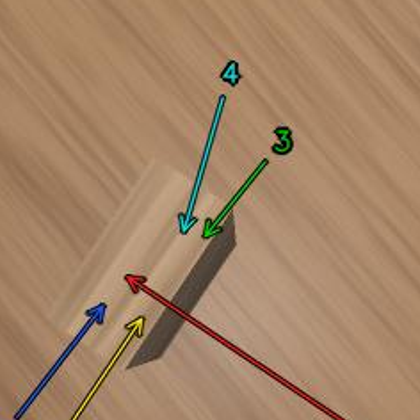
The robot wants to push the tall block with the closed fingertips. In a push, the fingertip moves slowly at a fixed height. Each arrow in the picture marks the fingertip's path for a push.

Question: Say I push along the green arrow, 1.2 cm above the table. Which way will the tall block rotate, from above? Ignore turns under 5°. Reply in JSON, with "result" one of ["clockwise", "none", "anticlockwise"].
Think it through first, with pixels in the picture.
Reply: The push goes from [265, 161] to [205, 236].
In the picture, it goes mostly down.
The center of mass is at [158, 274]. Projected to the push's height, it's at [168, 281].
The push's line passes through the center of mass.
Pushing down, through the center of mass, slides it with almost no turn.
Answer: {"result": "none"}
